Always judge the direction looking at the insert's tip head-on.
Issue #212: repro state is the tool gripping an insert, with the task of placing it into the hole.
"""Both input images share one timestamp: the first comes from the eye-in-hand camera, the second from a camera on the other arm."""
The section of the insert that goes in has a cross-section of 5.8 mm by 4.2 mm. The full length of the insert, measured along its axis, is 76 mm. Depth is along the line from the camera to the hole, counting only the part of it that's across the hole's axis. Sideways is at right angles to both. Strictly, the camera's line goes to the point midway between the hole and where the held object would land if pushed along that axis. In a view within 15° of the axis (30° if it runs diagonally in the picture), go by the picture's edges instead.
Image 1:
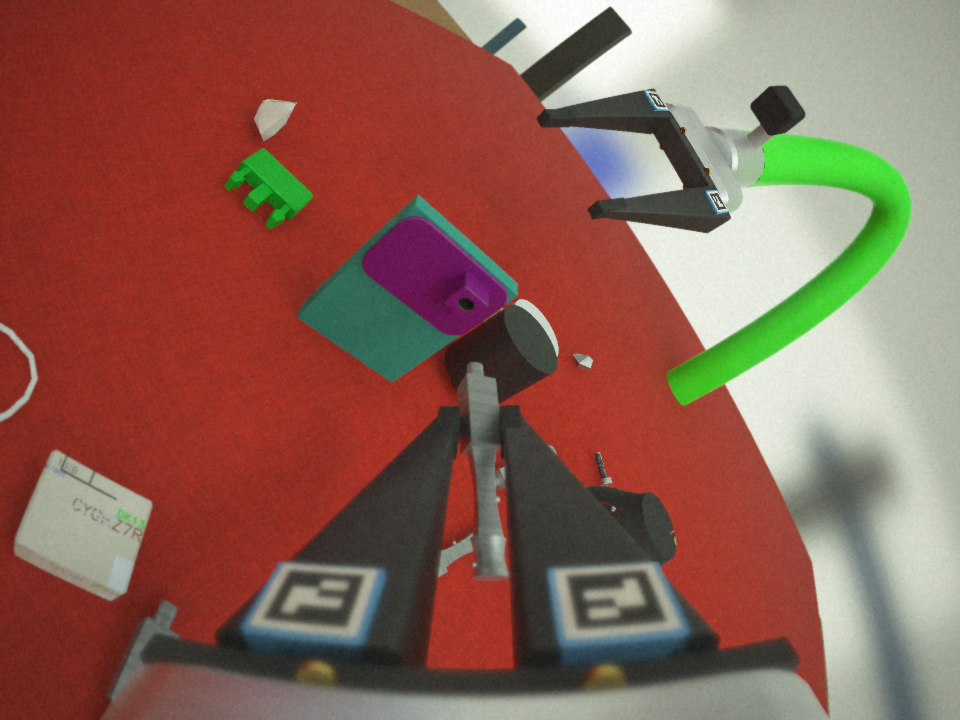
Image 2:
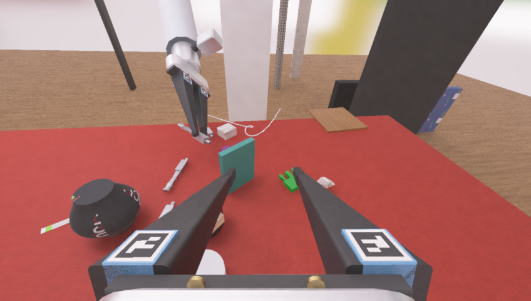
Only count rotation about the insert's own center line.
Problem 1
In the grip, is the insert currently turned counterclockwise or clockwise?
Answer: Counterclockwise
